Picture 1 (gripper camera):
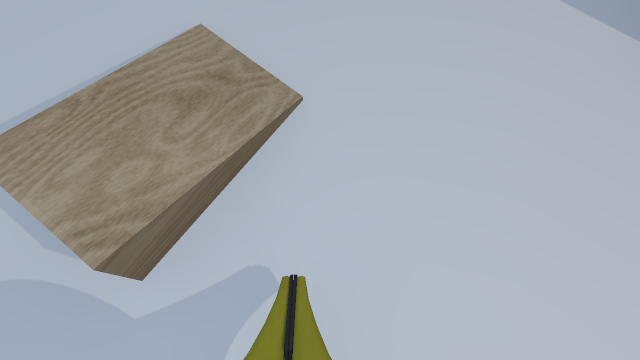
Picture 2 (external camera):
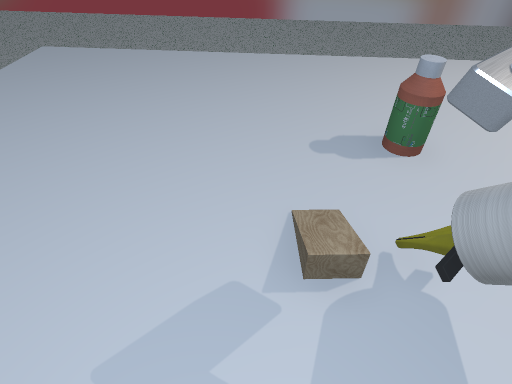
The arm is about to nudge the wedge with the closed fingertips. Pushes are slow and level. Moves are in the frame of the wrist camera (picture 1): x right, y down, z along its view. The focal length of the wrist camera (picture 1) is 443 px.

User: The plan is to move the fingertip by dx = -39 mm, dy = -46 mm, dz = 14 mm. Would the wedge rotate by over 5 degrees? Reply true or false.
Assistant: true

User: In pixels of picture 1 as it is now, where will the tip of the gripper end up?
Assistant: (180, 135)

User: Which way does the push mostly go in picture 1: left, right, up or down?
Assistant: up

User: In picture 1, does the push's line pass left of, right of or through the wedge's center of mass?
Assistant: Right of it
